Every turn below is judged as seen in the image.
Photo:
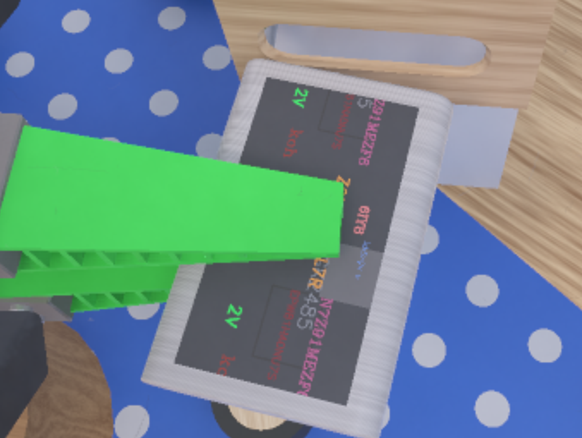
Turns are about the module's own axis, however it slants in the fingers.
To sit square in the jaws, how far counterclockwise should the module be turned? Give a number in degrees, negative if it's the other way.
0
